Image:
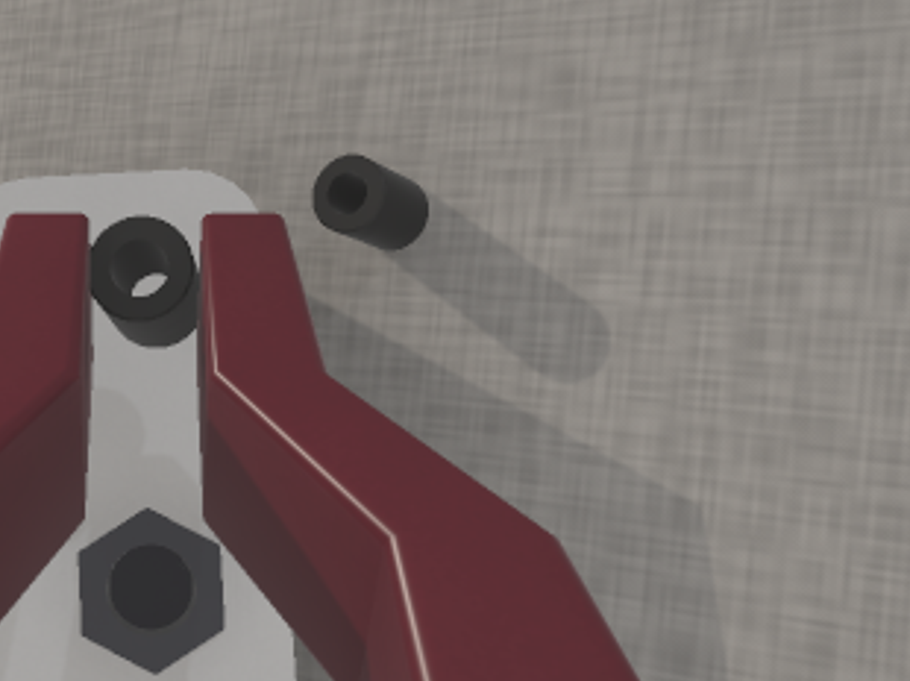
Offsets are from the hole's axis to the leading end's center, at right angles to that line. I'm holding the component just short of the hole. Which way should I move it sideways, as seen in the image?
Left.
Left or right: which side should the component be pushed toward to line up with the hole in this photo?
left
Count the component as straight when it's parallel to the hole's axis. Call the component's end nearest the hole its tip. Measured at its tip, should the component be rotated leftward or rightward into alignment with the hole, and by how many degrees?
Leftward, 7°
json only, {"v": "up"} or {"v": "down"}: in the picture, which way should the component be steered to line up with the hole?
{"v": "down"}
